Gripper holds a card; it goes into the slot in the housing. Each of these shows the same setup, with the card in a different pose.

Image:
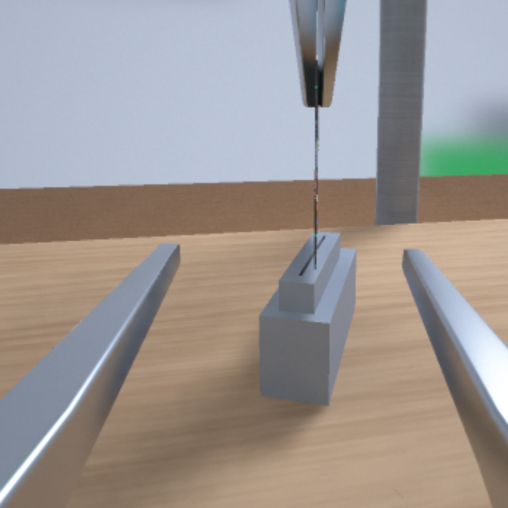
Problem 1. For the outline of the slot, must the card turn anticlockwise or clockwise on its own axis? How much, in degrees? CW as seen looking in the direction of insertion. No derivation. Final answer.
clockwise, 11 degrees
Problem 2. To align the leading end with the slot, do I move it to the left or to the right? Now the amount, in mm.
left, 1.0 mm
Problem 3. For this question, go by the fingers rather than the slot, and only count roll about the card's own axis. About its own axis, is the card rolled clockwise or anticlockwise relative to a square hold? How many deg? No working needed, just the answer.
clockwise, 18 degrees
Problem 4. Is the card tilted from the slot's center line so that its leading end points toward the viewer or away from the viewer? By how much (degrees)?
0 degrees
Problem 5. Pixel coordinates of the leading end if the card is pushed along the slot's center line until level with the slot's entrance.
[316, 255]

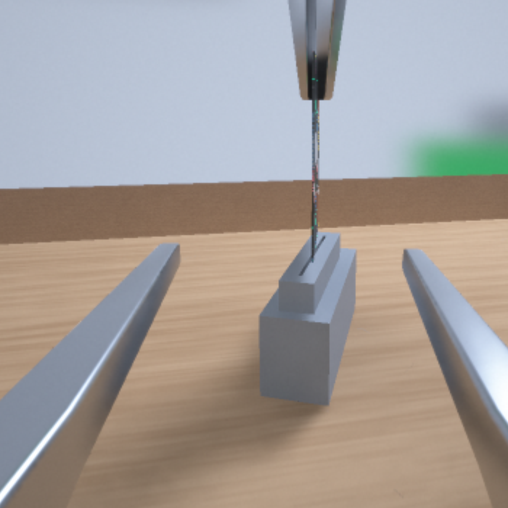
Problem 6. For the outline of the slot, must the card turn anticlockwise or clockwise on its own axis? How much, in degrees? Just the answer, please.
clockwise, 10 degrees
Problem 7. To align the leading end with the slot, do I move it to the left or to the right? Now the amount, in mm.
left, 0.7 mm
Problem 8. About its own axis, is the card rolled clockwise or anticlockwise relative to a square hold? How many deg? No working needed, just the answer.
anticlockwise, 30 degrees
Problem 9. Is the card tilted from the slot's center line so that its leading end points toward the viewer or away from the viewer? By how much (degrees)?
0 degrees
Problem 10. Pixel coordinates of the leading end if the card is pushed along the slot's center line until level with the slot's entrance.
[315, 255]

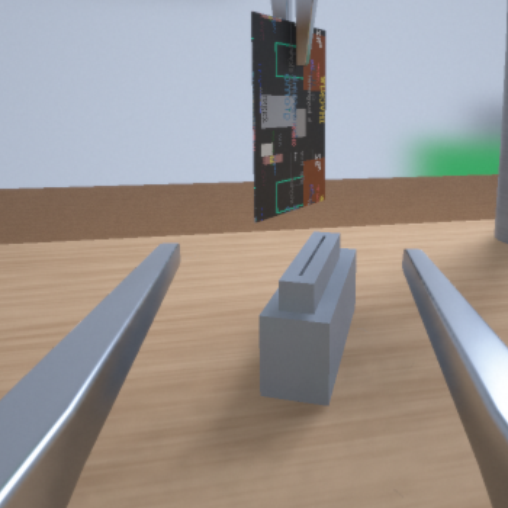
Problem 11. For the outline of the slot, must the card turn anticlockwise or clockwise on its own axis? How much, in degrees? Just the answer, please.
anticlockwise, 21 degrees
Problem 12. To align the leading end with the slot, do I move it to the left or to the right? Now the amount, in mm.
right, 9.9 mm
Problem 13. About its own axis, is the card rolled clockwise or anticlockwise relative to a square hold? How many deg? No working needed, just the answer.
clockwise, 21 degrees
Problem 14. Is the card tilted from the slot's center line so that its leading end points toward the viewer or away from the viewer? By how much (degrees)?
toward, 1 degree
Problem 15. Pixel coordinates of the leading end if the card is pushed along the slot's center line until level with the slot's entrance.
[293, 254]

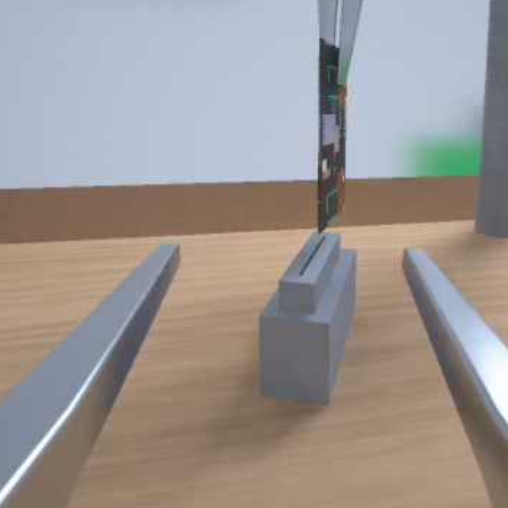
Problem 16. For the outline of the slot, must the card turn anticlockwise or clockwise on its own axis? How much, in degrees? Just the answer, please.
anticlockwise, 4 degrees
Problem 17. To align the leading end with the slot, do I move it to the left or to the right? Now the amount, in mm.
left, 9.2 mm
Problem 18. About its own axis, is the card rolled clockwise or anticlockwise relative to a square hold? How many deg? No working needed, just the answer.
clockwise, 10 degrees
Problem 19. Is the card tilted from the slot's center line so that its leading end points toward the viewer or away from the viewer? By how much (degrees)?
toward, 2 degrees
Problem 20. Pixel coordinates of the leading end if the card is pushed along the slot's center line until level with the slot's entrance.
[332, 245]

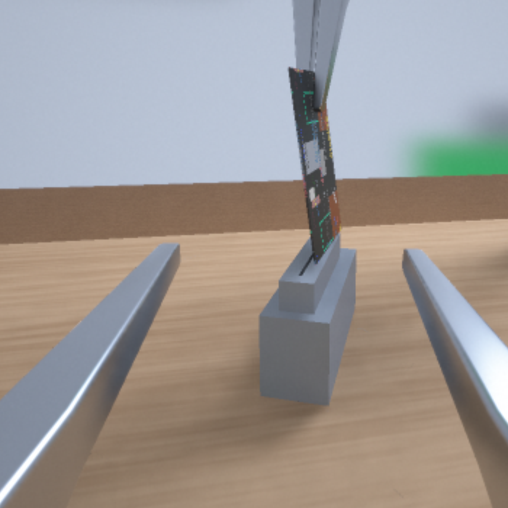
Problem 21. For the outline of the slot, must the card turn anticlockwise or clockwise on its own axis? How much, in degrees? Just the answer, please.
anticlockwise, 3 degrees
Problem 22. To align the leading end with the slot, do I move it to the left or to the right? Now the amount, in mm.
left, 7.7 mm
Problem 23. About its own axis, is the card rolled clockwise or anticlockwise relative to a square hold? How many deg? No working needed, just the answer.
0 degrees
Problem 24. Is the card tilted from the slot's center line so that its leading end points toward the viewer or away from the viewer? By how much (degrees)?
toward, 2 degrees
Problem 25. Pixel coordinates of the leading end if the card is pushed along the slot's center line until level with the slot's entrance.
[329, 249]

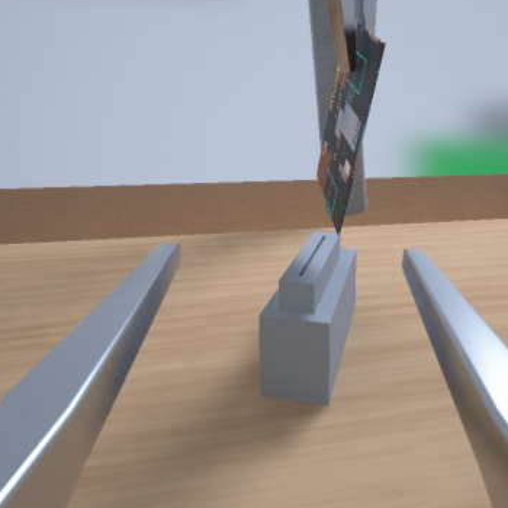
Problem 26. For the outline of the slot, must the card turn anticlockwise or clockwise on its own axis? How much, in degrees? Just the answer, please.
clockwise, 24 degrees
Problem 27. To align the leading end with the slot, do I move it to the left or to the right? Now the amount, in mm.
left, 6.0 mm
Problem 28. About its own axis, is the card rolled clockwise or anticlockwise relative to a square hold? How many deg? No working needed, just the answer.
clockwise, 25 degrees
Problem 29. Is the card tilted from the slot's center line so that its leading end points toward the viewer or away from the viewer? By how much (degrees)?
away, 18 degrees
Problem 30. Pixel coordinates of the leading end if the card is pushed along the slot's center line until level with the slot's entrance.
[326, 246]

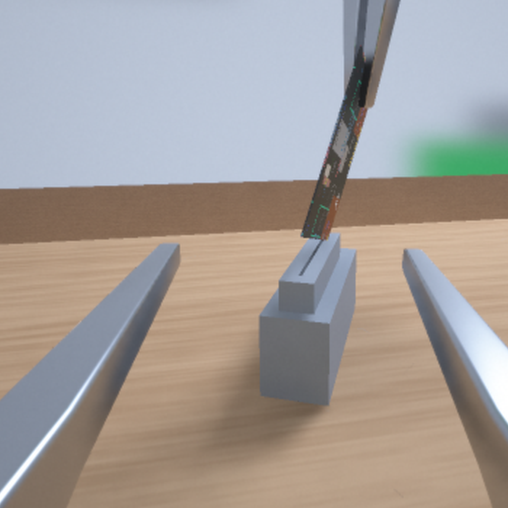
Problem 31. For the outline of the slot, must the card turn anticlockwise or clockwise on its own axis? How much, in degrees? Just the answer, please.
anticlockwise, 4 degrees
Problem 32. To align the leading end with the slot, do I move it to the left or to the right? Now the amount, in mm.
left, 0.8 mm
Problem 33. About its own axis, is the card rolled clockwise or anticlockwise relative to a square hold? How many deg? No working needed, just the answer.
anticlockwise, 28 degrees
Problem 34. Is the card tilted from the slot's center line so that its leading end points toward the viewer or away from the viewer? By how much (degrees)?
toward, 16 degrees
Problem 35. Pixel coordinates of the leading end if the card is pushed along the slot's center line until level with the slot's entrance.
[315, 258]

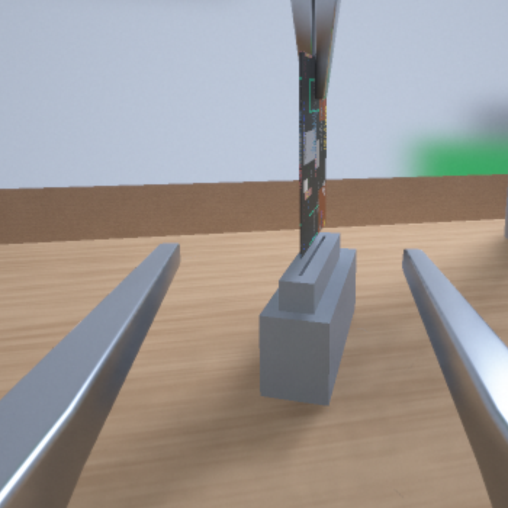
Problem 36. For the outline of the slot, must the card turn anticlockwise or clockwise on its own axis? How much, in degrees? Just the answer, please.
0 degrees
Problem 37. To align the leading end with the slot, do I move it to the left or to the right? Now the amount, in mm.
0.0 mm
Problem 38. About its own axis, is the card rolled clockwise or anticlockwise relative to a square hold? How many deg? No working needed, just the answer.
0 degrees
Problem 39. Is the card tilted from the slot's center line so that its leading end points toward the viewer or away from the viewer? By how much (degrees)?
0 degrees
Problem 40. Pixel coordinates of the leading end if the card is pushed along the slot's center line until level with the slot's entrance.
[313, 253]
